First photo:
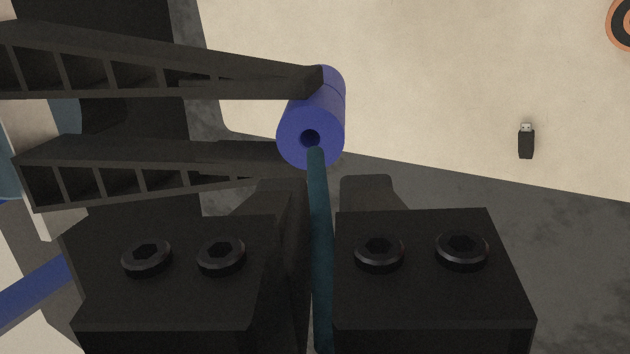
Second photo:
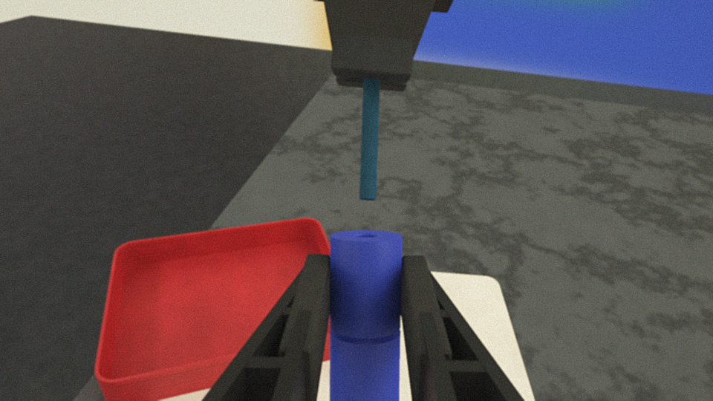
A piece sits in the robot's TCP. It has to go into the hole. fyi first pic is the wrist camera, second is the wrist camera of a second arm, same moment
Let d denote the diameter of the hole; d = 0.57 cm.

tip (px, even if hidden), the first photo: [315, 152]
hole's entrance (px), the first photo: [310, 139]
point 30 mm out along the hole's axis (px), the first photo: [299, 189]
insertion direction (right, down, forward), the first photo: [0.07, -0.44, 0.89]
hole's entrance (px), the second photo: [366, 235]
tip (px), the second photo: [367, 200]
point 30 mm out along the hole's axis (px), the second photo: [367, 122]
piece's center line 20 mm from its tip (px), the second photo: [370, 126]
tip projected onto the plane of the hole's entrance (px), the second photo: [367, 234]
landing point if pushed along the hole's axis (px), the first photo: [317, 139]
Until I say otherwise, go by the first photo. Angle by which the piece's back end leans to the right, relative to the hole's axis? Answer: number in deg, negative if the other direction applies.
6
